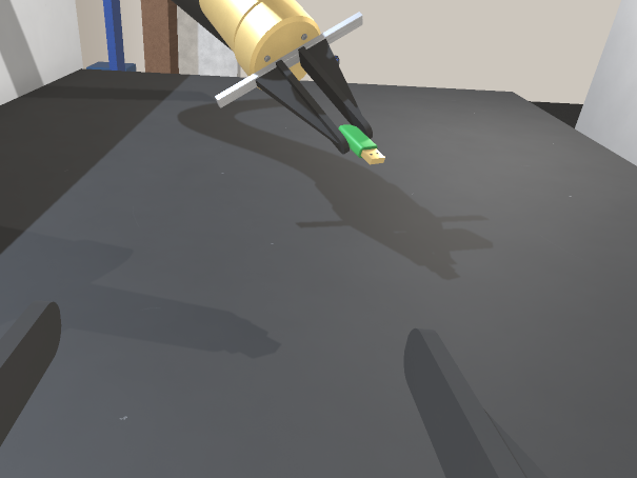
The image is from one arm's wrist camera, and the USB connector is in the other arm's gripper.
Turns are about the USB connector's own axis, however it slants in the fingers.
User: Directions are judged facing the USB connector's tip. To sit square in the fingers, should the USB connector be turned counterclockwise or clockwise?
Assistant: counterclockwise
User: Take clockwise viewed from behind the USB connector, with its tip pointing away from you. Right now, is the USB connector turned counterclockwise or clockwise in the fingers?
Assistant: counterclockwise
